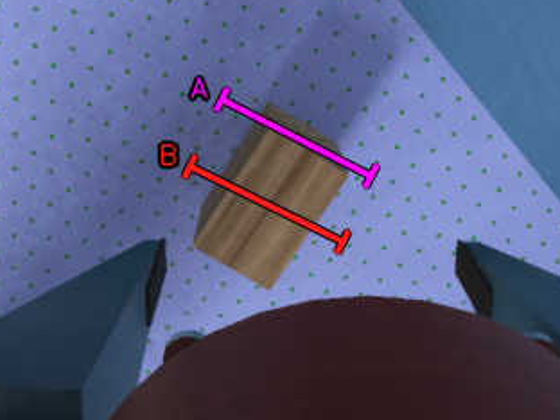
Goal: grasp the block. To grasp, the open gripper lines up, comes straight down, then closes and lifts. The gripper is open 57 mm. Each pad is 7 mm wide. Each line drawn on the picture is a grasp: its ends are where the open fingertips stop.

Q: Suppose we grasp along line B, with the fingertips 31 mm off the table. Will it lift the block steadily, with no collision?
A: Yes.
